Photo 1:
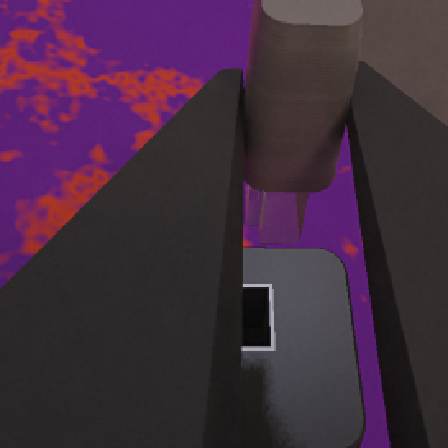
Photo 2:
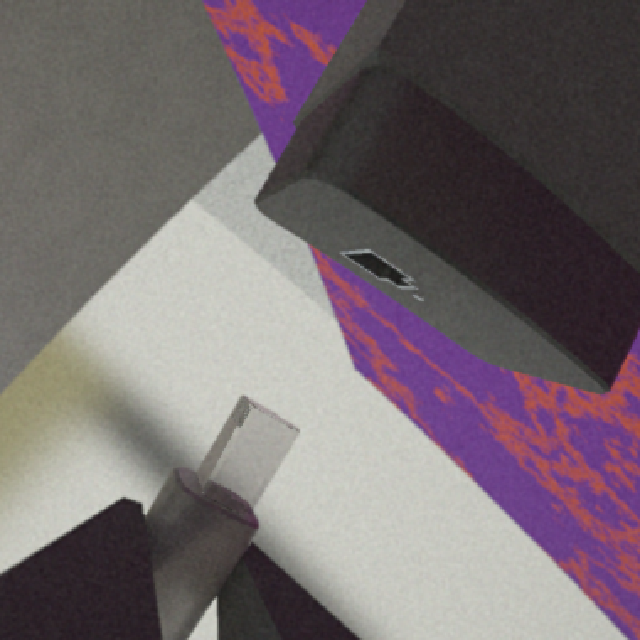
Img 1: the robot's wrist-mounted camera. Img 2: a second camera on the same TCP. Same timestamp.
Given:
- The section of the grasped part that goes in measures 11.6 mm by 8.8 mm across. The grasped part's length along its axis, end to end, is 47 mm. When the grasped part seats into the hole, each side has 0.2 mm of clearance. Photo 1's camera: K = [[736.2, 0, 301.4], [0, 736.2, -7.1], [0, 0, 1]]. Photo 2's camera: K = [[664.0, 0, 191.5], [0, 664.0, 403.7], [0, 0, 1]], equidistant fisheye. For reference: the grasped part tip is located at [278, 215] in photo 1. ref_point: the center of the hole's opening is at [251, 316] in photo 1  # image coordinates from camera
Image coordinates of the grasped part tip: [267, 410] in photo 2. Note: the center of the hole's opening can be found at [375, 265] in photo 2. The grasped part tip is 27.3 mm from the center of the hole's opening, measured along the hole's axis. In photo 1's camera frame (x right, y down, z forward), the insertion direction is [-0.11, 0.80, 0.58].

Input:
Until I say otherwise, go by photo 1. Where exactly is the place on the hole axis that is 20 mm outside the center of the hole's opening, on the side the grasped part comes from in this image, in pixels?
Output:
[259, 252]

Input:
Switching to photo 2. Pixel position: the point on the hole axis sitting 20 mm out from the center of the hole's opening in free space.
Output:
[309, 380]

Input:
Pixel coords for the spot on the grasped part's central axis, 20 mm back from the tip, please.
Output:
[201, 520]

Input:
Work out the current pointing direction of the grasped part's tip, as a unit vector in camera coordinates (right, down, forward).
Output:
[0.50, -0.86, -0.11]

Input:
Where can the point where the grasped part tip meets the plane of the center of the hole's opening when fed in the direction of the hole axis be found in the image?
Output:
[356, 256]

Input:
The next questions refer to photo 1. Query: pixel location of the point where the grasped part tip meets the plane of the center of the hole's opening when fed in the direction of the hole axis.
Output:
[264, 304]

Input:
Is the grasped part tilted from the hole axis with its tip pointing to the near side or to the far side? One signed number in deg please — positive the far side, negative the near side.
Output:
0

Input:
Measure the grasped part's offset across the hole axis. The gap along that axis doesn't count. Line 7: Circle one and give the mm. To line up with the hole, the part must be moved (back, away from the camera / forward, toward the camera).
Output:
Forward, toward the camera, 3 mm

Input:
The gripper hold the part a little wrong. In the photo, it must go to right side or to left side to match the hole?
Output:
Left side

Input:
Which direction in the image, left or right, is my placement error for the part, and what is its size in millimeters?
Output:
Right, 2 mm
